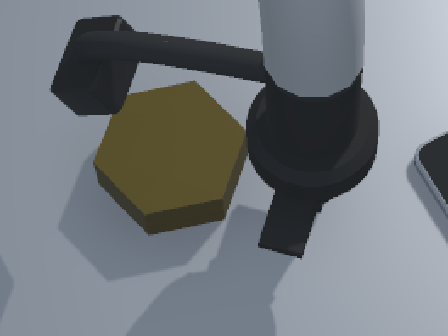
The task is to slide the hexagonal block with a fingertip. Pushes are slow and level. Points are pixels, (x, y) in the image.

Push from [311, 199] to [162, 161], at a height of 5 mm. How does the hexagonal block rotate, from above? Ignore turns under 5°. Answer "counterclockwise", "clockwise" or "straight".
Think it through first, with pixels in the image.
In the image, it goes mostly left.
The center of mass is at [172, 157]. Projected to the push's height, it's at [173, 165].
The push's line passes through the center of mass.
Pushing left, through the center of mass, slides it with almost no turn.
Answer: straight
